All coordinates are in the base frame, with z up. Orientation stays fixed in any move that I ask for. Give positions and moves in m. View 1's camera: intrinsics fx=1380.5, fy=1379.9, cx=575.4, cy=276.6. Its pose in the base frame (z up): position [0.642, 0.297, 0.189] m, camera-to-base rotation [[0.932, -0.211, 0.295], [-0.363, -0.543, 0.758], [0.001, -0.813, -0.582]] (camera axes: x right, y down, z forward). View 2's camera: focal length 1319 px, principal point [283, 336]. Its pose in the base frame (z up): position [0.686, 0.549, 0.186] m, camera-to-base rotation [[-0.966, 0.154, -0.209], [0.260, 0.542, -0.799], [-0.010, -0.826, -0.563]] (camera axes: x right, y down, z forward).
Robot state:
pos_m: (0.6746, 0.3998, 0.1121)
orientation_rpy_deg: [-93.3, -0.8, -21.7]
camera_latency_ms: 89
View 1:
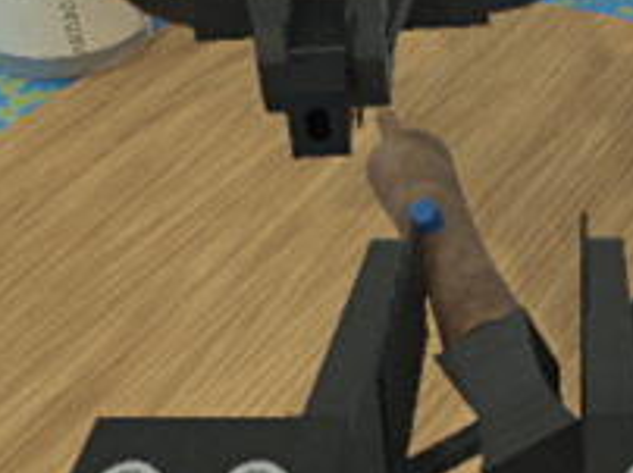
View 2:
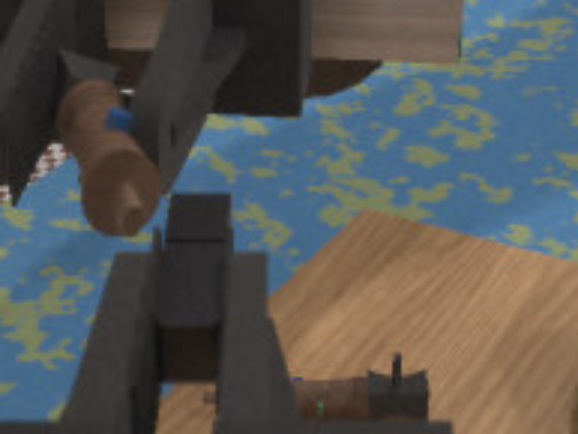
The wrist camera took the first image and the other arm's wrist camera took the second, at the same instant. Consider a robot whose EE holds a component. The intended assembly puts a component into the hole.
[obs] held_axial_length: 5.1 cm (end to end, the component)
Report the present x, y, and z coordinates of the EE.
(0.6746, 0.3998, 0.1121)
